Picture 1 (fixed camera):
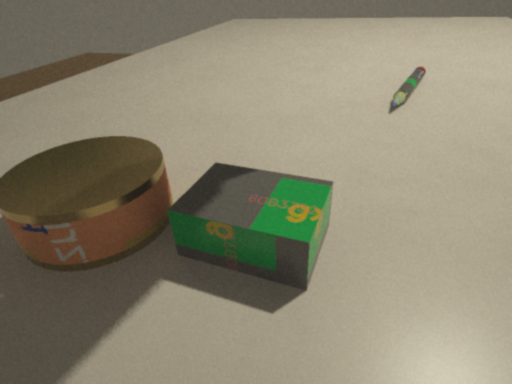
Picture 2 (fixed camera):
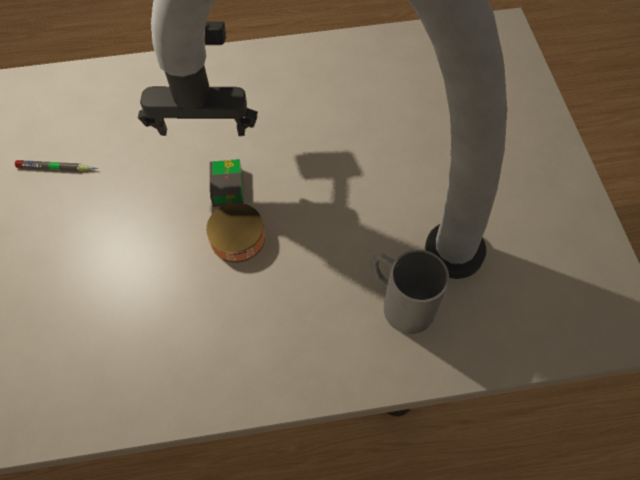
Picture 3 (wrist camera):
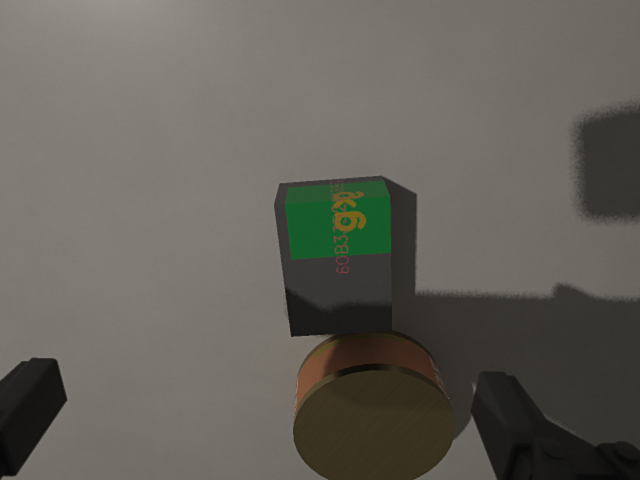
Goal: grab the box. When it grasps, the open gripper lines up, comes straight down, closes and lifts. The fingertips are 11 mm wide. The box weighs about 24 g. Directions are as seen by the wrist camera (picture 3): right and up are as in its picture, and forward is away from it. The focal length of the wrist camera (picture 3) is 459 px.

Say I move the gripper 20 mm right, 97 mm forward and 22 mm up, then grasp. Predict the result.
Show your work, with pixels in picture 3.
Open fingertips: [222, 269] and [446, 276]
Their height above the table: 22 mm
Way in: clear.
The fingers overlap it by 7 mm from their tips.
Width at the pads: 49 mm
Once gripped, the pads press on it about 5° from head-on.
Weight: about 24 g
Center of mass: [335, 257], 5 mm horizontally from the middle of where it's gripped
The pads can hold that.
Answer: It's held firmly, and lifts cleanly.

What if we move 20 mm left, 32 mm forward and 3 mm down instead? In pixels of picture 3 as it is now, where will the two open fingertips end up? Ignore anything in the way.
[58, 359] and [381, 369]

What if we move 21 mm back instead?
[6, 410] and [508, 424]
